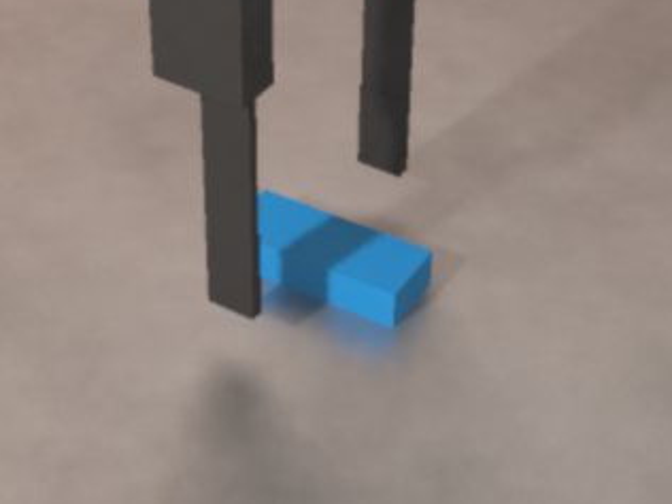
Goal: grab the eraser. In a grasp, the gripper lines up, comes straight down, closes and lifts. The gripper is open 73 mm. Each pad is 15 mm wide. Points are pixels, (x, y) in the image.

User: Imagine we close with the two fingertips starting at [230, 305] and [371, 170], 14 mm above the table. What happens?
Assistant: The fingers miss it, and close on air.
